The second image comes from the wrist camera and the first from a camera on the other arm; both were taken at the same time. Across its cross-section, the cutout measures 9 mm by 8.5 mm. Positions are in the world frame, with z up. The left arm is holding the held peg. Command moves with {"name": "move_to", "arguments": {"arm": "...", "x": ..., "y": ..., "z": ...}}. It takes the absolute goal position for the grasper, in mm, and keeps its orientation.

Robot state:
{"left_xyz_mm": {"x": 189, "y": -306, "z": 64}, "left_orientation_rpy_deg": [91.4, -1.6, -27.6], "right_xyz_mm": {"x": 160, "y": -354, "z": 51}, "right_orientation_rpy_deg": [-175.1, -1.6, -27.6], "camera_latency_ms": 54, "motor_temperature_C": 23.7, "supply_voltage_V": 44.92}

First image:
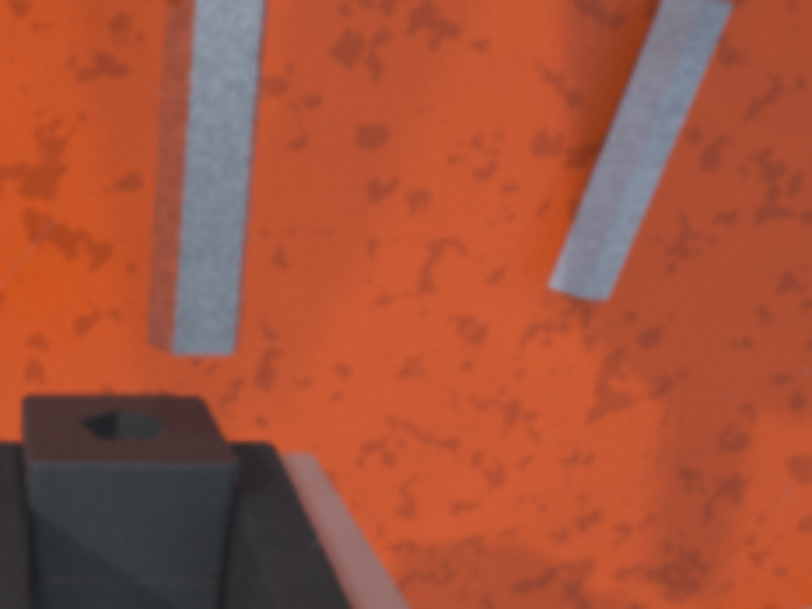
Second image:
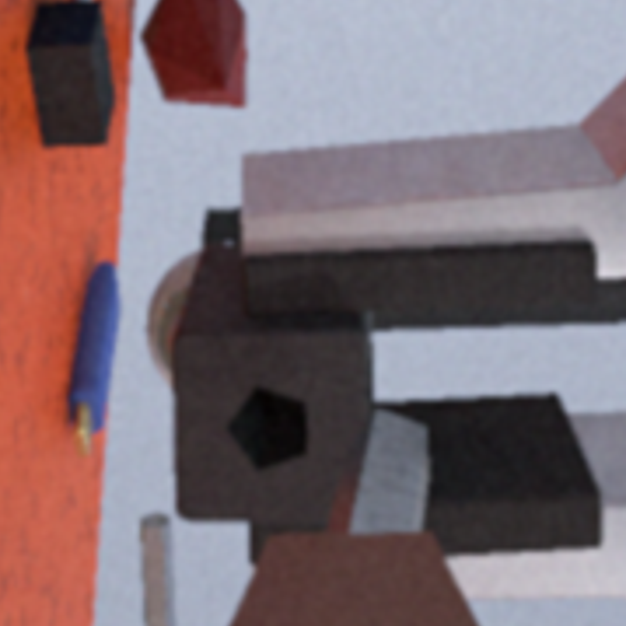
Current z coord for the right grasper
51 mm

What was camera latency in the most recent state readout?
54 ms

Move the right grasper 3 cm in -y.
{"name": "move_to", "arguments": {"arm": "right", "x": 160, "y": -384, "z": 51}}
